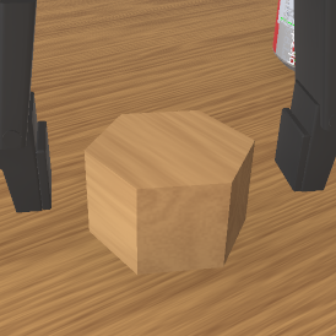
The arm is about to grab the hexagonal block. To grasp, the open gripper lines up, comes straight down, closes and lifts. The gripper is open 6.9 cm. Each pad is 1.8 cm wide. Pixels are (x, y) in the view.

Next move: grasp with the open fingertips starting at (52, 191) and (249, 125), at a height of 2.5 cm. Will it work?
Yes.
